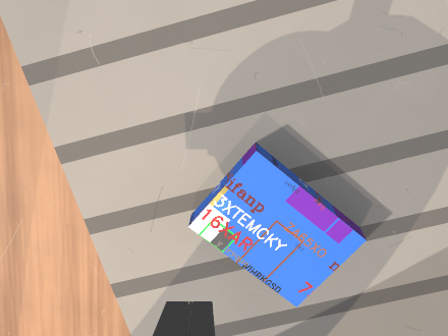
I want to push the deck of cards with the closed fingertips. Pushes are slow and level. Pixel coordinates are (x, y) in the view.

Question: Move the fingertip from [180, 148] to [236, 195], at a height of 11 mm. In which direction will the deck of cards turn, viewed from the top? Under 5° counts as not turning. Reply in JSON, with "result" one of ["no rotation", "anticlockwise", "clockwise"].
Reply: {"result": "no rotation"}
